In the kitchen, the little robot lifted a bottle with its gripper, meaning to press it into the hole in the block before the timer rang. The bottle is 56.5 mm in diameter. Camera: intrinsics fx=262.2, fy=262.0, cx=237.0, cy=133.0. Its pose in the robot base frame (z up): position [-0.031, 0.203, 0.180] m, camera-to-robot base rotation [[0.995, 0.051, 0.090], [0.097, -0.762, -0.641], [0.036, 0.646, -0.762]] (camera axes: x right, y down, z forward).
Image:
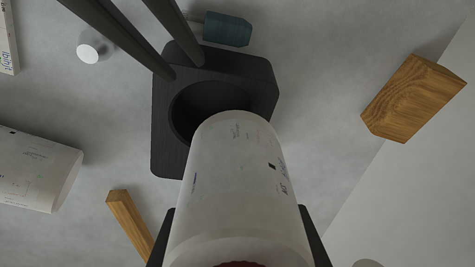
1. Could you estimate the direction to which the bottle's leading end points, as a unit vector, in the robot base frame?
[0.03, -0.16, -0.99]

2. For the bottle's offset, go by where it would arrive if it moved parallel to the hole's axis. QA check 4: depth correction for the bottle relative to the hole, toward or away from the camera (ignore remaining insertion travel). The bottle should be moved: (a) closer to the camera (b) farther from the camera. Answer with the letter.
a

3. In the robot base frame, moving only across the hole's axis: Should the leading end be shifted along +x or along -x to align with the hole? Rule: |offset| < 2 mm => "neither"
-x

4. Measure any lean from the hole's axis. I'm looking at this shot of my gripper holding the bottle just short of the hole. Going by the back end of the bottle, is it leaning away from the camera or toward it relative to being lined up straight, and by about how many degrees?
Toward the camera, 9°

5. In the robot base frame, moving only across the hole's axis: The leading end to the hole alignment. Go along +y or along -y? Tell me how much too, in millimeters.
+y, 6.0 mm
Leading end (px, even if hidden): (235, 147)
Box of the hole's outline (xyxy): [170, 83, 256, 151]
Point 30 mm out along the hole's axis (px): (212, 151)
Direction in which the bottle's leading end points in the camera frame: [-0.02, -0.51, 0.86]
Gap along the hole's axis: 19.8 mm
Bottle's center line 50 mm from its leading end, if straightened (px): (238, 215)
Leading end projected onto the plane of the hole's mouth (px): (234, 128)
